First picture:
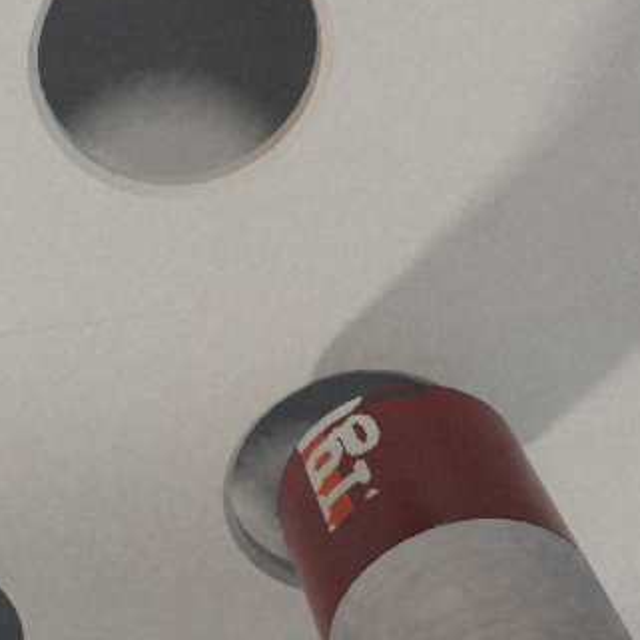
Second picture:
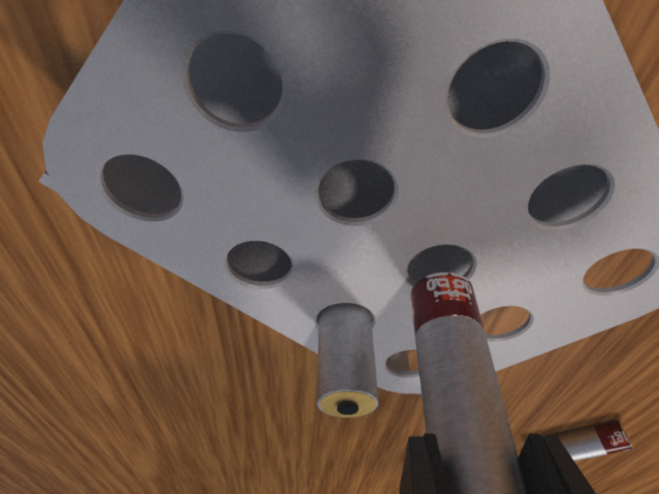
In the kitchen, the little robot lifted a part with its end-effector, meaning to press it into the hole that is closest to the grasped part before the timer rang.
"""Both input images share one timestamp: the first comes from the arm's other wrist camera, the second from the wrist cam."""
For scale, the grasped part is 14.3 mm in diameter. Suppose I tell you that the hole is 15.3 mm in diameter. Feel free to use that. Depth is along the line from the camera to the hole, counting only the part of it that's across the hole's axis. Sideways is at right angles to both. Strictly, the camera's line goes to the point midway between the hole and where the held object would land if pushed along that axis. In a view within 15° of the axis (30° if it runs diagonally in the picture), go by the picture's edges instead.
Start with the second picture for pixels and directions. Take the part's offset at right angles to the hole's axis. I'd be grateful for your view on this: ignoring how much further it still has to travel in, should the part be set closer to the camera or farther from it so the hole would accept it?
closer
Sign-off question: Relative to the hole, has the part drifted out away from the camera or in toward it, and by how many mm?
Out away from the camera, 3.0 mm
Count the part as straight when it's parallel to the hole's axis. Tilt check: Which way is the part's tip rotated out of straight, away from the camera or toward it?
The tip is rotated 1.9° away from the camera.
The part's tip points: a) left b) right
b
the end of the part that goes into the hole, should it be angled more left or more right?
left
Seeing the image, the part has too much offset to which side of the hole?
The left
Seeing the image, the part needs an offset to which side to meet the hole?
The right
